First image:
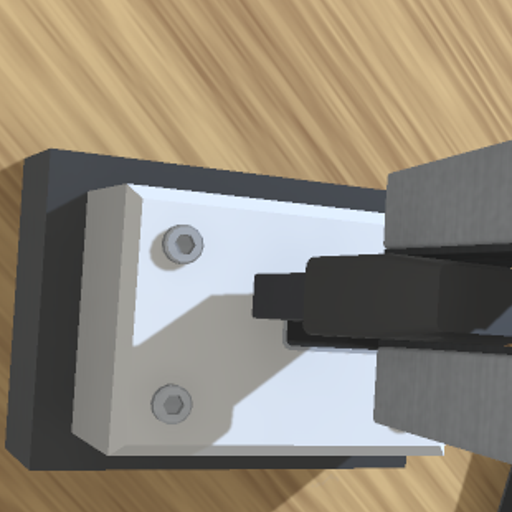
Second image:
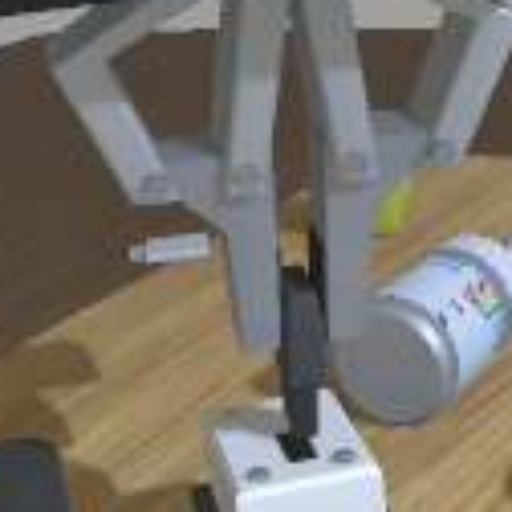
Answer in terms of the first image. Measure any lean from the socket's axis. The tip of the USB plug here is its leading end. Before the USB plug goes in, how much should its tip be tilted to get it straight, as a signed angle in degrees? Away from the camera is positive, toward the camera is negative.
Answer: +9°

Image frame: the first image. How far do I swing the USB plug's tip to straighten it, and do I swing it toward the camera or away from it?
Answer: 9°, away from the camera

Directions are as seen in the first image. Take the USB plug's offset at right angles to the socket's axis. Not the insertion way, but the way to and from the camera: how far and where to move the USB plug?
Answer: 6 mm farther from the camera

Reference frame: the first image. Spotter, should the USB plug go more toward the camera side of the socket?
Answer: No

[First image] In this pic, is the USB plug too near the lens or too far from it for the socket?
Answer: Too near

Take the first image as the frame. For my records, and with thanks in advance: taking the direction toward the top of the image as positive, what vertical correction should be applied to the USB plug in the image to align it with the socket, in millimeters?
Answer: -2 mm

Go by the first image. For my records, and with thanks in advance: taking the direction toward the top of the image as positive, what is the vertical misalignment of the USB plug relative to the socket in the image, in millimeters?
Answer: +2 mm

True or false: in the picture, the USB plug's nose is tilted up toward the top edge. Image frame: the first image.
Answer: False

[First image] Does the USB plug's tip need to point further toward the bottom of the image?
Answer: No

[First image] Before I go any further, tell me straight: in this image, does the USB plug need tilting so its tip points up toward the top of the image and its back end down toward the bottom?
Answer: Yes
